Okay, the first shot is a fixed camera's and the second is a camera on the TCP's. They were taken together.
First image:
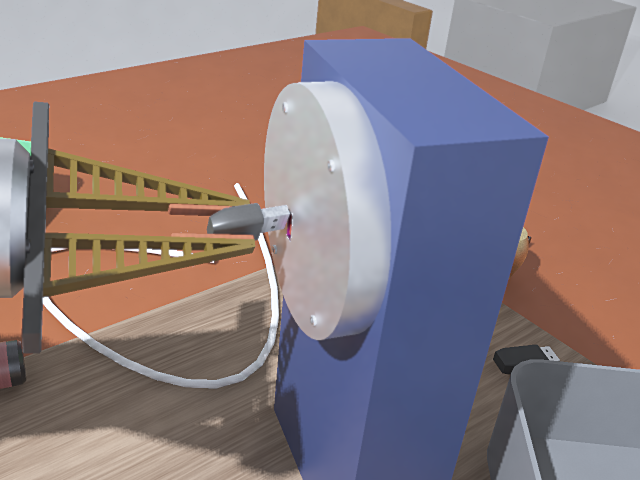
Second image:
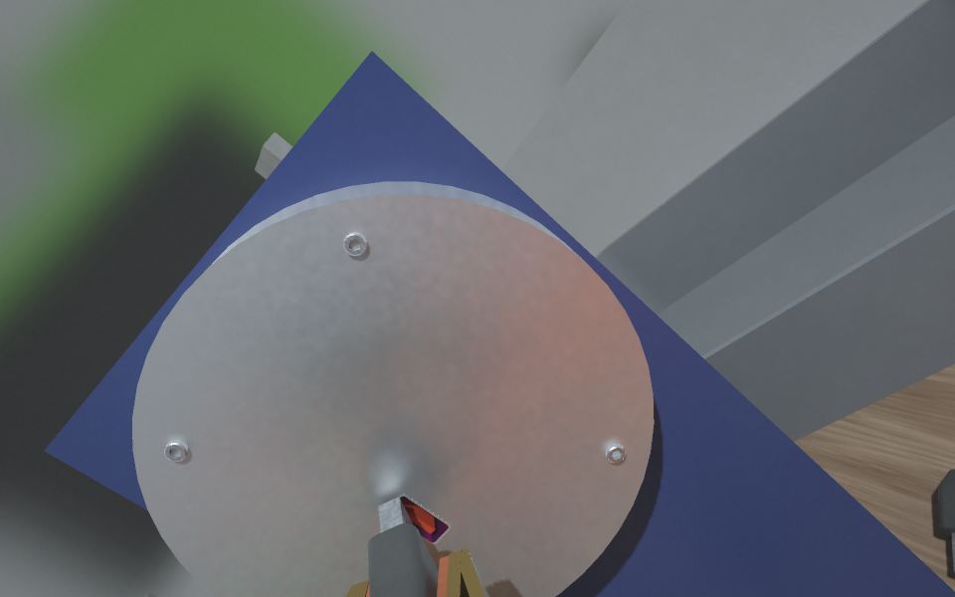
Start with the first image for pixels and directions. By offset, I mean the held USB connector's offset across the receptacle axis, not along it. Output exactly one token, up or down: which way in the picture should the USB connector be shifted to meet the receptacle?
down
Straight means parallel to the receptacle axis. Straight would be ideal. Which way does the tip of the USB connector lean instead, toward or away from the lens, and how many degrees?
Away from the lens, 2°
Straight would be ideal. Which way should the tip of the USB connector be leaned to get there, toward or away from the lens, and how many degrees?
Toward the lens, 2°
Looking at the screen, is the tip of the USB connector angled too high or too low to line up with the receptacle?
Too high
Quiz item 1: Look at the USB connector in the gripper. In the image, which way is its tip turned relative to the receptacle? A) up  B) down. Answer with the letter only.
A
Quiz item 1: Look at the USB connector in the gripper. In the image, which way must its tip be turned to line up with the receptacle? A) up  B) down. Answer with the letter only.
B
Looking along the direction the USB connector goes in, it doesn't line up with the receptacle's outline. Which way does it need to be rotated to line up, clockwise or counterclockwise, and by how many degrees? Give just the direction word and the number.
counterclockwise 27
